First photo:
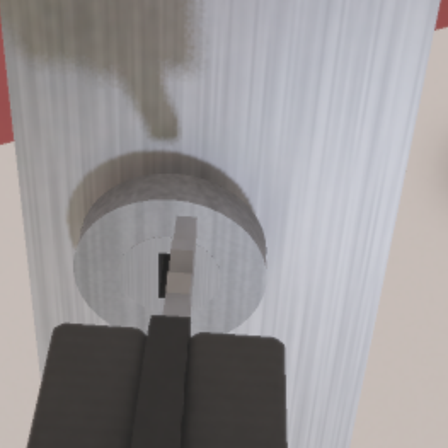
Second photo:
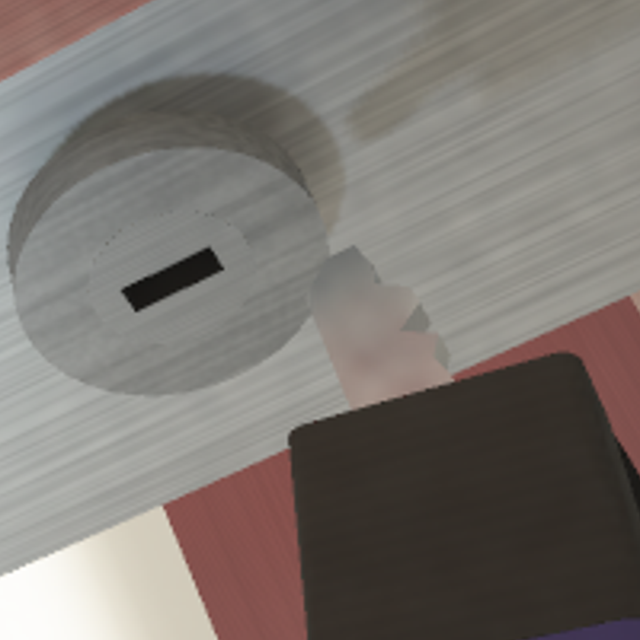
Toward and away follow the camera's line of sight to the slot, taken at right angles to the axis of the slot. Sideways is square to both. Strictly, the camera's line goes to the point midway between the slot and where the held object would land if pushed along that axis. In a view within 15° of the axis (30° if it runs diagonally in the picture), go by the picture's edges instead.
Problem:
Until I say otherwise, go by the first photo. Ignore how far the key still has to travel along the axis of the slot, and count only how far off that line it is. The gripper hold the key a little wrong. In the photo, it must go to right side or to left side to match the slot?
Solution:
Left side
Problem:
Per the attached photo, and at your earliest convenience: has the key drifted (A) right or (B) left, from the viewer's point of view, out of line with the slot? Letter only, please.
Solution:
A
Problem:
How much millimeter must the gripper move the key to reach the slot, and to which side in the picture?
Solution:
1.4 mm to the left
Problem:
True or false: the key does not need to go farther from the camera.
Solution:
False
